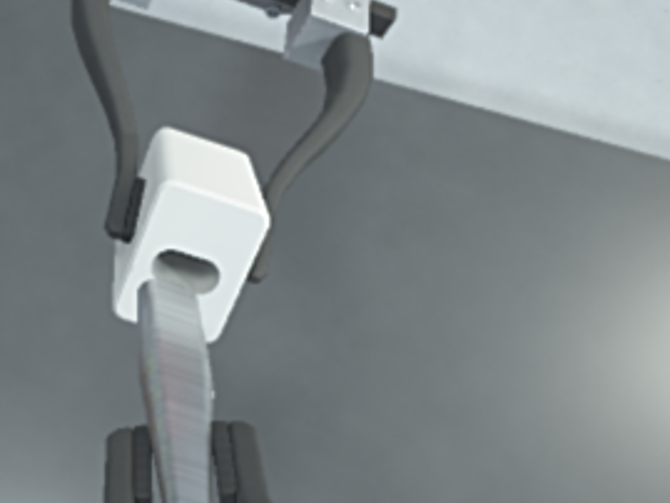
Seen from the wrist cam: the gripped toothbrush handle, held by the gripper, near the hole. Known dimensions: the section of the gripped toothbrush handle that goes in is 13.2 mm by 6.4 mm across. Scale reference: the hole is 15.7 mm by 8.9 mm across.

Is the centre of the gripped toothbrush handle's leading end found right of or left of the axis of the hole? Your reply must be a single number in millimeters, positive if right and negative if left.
-4.1
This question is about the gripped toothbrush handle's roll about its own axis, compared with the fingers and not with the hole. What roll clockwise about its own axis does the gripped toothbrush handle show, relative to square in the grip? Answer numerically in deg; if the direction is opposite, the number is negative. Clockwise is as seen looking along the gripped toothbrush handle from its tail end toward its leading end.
25
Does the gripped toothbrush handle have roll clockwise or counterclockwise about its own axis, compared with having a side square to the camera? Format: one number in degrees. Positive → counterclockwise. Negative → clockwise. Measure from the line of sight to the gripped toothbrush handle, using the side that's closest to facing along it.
-26
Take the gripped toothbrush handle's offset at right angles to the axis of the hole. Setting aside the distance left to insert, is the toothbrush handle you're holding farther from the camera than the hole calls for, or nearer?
Nearer
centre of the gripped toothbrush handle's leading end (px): (167, 289)
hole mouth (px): (185, 272)
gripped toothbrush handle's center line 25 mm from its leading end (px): (173, 351)
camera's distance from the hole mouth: 19.6 cm
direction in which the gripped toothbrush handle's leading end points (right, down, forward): [0.02, -0.44, 0.90]
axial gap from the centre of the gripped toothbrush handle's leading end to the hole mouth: 11.0 mm
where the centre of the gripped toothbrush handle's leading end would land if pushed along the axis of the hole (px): (165, 266)
